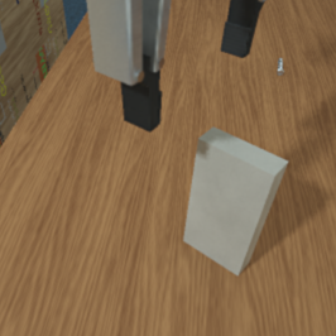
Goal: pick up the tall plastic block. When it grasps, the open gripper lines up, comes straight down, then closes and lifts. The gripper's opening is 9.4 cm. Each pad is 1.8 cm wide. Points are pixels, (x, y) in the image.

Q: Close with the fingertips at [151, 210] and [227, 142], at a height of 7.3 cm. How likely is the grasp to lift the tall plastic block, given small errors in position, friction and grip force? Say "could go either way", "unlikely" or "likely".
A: likely
